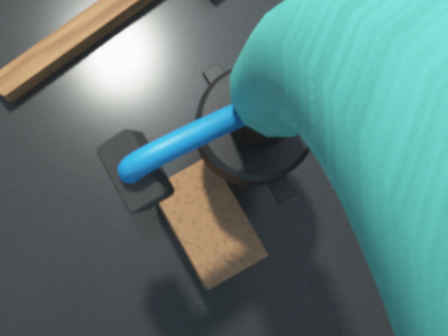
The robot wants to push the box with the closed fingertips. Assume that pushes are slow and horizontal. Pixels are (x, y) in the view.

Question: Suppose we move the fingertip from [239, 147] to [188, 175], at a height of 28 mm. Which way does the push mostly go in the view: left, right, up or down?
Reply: left

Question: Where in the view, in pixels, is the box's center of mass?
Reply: [207, 223]

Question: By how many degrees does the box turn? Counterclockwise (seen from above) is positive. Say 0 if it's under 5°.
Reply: 23
